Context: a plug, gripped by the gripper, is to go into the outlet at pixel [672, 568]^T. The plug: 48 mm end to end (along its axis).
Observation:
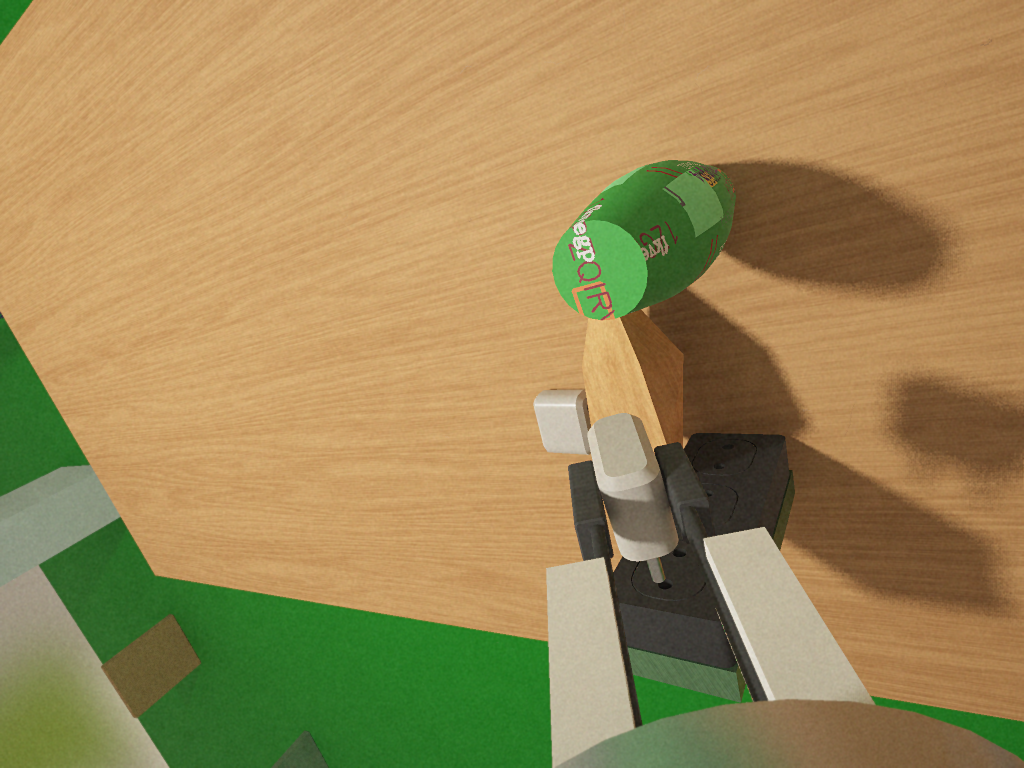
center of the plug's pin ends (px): [653, 558]
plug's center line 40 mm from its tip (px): [625, 464]
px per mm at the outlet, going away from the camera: 1.7
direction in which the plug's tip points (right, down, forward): [0.31, 0.85, 0.42]
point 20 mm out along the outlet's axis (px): [664, 525]
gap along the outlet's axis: 25.9 mm
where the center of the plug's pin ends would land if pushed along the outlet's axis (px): [665, 618]
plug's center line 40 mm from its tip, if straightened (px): [631, 455]
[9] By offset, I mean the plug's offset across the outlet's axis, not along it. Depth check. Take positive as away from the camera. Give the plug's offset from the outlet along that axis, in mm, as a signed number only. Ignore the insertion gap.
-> -26.0
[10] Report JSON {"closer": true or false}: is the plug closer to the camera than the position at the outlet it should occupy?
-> {"closer": true}
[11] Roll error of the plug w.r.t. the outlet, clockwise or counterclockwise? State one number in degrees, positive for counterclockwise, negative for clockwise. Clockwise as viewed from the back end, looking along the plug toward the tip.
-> +29.0
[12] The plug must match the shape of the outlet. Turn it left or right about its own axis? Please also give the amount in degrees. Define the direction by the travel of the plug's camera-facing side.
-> left, 29.0°
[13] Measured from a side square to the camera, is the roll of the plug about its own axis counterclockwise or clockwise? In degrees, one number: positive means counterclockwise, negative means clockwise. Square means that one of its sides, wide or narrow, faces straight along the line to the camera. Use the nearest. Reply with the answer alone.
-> -0.2
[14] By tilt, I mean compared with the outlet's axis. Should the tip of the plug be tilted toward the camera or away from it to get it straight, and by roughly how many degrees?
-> Toward the camera, 6.7°
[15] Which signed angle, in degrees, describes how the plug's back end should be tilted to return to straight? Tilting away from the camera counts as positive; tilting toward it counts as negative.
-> +6.7°
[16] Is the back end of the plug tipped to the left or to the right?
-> left
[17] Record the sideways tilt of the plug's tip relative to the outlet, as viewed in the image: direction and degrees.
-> Right, 3.5°
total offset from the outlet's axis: 26.7 mm
